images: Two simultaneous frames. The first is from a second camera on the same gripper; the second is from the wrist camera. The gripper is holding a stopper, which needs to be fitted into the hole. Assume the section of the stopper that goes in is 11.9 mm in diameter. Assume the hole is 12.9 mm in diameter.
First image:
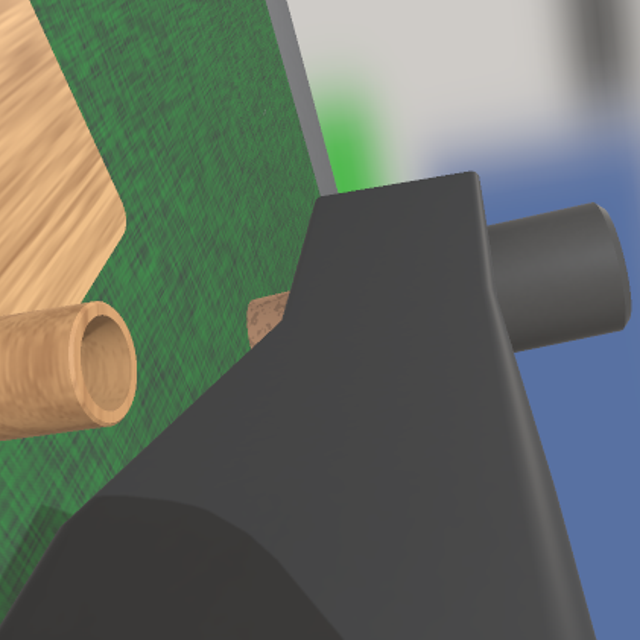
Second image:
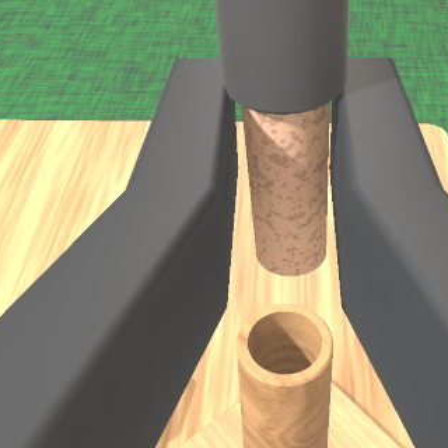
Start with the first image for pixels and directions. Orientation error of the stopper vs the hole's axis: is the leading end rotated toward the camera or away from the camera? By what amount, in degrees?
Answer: 2 degrees toward
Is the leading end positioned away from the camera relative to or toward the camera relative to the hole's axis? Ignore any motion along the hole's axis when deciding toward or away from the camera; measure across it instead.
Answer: Away
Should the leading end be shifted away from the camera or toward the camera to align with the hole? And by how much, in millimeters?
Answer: 1.6 mm toward
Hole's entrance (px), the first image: (107,362)
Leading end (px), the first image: (261,340)
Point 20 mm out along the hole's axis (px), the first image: (250,341)
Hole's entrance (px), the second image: (284,341)
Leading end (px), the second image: (291,251)
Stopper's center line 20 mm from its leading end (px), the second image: (287,145)
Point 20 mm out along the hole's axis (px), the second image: (284,261)
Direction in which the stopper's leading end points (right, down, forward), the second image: [0.04, 0.85, 0.52]
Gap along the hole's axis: 21.0 mm
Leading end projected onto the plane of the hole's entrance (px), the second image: (290,335)
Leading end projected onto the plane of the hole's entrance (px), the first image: (113,362)
